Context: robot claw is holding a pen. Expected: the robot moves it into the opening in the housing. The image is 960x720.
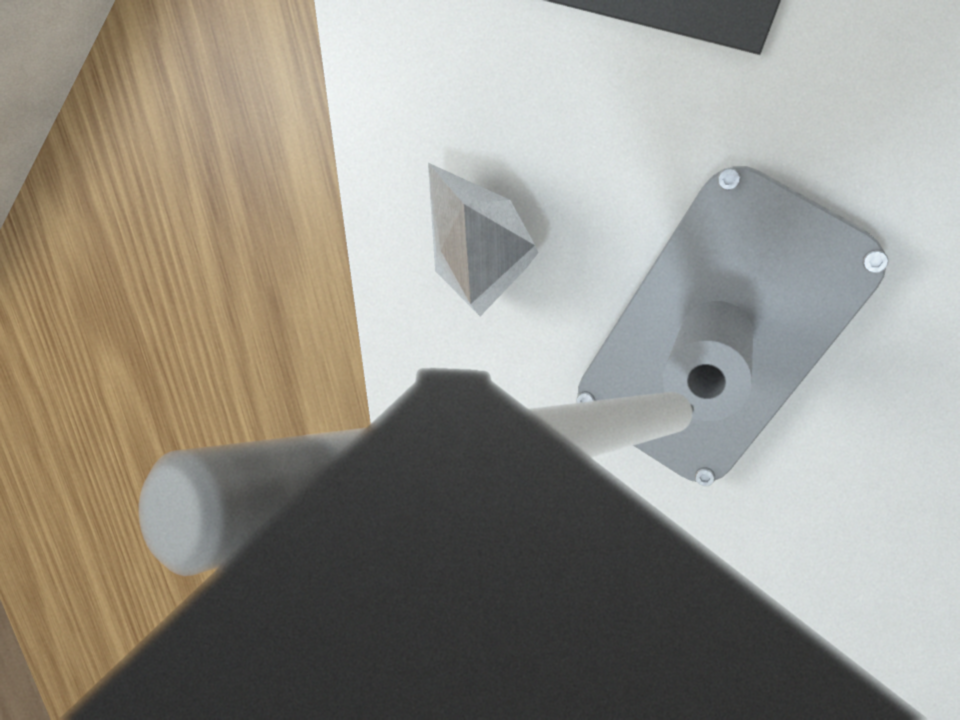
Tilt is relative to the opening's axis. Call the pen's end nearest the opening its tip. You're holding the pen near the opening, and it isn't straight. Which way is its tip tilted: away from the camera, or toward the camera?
away
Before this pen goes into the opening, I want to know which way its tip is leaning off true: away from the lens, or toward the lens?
Away from the lens
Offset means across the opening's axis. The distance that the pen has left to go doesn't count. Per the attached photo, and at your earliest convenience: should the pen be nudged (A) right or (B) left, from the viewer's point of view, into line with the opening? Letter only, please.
A
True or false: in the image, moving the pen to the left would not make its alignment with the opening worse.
False
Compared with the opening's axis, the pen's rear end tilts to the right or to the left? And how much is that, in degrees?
Left, 13.4 degrees
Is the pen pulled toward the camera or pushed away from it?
pushed
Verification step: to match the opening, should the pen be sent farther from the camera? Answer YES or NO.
NO
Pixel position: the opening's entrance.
(706, 381)
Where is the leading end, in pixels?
(693, 407)
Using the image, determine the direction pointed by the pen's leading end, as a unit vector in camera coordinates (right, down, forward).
[0.52, 0.00, 0.85]
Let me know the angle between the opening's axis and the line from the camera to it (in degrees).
19.3 degrees
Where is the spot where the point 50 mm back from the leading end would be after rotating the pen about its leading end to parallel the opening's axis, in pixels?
(671, 502)
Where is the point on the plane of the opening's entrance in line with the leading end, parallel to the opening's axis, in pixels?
(696, 392)
